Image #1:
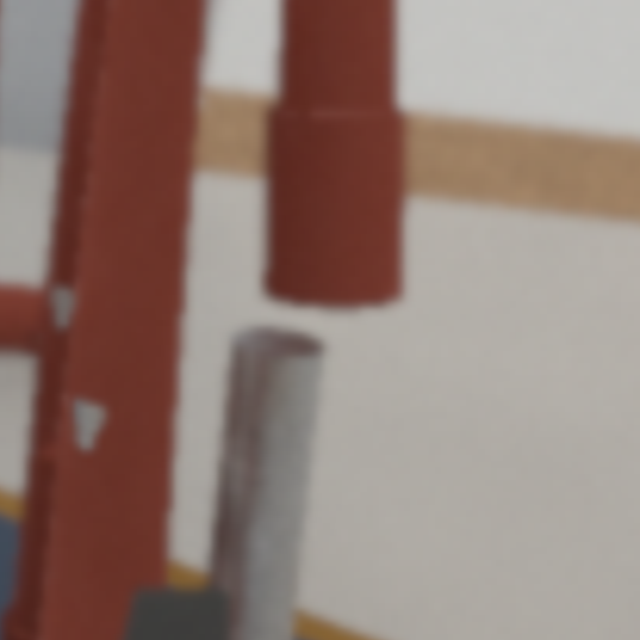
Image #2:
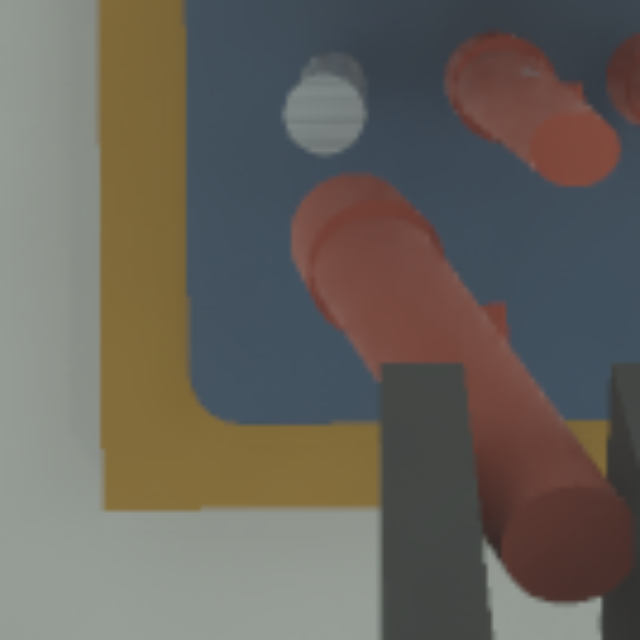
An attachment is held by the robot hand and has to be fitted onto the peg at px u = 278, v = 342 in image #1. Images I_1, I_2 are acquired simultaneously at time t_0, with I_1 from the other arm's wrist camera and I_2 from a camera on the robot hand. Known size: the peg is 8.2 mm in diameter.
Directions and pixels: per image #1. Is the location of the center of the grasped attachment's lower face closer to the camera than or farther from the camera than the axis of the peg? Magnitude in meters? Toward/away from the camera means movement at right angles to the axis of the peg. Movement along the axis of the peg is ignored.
farther, 0.0119 m
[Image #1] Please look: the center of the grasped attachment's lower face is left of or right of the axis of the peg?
right
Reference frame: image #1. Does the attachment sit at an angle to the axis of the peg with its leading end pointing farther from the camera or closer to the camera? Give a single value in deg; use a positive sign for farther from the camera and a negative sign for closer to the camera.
-6
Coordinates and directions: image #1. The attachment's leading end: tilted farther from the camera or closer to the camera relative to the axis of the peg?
closer
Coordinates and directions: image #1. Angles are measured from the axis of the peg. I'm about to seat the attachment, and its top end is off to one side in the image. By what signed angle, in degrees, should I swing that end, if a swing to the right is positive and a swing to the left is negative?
5°
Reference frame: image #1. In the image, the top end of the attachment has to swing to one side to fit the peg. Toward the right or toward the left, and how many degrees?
Toward the right, 5°
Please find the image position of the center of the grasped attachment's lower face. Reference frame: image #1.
[332, 296]
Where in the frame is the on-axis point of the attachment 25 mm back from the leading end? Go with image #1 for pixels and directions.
[338, 27]
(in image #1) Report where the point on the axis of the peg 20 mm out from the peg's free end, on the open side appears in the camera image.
[303, 118]
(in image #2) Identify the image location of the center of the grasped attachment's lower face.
[353, 236]
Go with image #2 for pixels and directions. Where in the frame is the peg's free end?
[324, 114]
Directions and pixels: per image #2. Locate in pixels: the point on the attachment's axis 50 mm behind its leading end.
[436, 354]
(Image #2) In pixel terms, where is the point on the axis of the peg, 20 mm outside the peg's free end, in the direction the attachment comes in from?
[319, 131]
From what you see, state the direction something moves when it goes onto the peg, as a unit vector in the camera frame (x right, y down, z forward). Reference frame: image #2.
[0.00, 0.02, 1.00]
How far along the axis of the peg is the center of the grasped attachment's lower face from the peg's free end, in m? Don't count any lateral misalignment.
0.0011 m
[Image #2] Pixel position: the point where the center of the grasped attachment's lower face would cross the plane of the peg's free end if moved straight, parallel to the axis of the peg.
[353, 234]
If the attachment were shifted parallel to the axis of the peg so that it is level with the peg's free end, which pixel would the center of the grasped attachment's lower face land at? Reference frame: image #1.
[331, 308]
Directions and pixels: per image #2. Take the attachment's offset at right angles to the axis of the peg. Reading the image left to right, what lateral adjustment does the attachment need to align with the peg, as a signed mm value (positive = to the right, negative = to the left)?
-3.0 mm
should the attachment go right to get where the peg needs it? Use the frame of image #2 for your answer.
no
